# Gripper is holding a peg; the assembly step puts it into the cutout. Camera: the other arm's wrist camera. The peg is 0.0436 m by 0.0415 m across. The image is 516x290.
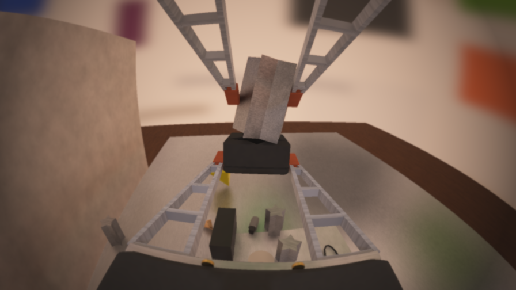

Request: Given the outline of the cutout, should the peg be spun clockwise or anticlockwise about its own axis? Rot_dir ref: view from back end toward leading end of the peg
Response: anticlockwise
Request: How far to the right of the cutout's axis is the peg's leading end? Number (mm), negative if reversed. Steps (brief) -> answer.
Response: Leading end at [257, 134], cutout at [257, 138]
Gap along the axis ≈ 4.2 mm
Pushed straight in, it lands at [257, 139]
Its miss has a component of 0.4 px to the right
Scale that way ≈ 1.15 px/mm
Offset = 0.4 / 1.15 = 0.3 mm
Final answer: 0.3
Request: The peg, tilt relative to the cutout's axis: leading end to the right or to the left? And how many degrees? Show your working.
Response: Leading end at [257, 134]
50 mm back along its center line: [271, 76]
If it were straight, that would be at [259, 75]
The difference has a component of 11.6 px to the right
At about 1.22 px/mm, that's 11.6 / 1.22 = 9.5 mm
Its back end leans asin(9.5 / 50) = 11° that way, so its leading end points to the left
Final answer: left, 11 deg
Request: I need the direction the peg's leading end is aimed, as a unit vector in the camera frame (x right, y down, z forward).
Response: [-0.22, 0.93, 0.28]
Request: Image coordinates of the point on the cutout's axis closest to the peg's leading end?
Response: [257, 133]
